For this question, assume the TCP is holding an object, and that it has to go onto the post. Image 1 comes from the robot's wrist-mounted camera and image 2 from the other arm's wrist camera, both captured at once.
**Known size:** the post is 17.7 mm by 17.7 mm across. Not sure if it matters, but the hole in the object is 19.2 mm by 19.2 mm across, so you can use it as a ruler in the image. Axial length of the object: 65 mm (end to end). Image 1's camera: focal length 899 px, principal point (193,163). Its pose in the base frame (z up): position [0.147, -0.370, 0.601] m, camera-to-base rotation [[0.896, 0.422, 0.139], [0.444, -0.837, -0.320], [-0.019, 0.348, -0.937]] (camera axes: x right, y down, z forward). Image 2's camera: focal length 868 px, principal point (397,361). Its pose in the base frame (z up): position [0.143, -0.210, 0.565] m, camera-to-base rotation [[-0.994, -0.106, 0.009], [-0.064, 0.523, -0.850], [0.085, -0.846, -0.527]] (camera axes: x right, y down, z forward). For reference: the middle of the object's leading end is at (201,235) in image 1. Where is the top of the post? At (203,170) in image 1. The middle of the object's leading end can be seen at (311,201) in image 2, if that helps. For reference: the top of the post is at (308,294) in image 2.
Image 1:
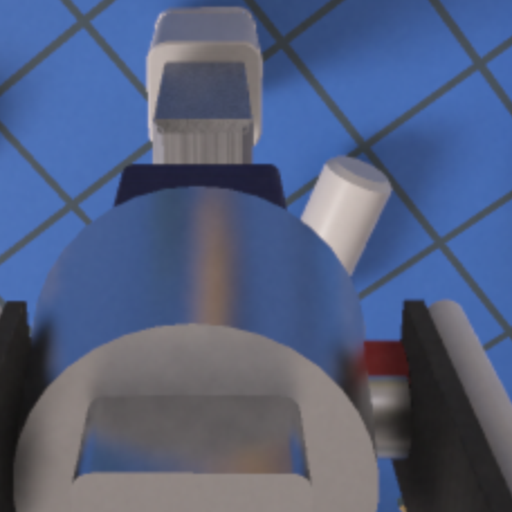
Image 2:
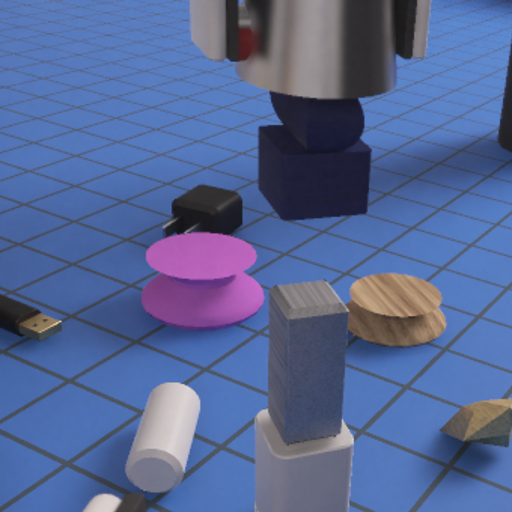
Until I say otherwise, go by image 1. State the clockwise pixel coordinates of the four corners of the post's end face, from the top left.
(157,128), (247,128), (246,210), (160,211)
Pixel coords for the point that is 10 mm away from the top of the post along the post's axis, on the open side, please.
(202,191)
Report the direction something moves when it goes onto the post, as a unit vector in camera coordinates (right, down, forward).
[0.02, -0.35, 0.94]
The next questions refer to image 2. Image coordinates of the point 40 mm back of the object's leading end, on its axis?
(317,39)
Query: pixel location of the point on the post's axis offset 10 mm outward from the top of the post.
(309,260)
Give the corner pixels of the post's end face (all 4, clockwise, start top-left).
(273,284), (325,278), (345,303), (290,310)
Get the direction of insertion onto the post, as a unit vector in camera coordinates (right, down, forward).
[-0.09, 0.85, 0.53]
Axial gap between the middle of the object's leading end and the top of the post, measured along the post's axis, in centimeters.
2.7 cm
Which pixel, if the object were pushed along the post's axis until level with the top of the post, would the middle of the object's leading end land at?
(308,294)
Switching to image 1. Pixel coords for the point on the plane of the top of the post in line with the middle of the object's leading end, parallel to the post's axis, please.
(203,170)
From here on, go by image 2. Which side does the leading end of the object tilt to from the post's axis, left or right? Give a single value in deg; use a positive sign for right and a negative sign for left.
0
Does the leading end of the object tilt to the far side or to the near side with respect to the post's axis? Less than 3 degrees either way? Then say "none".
none
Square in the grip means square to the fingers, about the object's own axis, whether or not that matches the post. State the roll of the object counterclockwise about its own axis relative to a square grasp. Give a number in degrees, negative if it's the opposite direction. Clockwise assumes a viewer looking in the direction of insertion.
0
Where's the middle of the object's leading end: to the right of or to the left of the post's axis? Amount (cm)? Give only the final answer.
0.0 cm
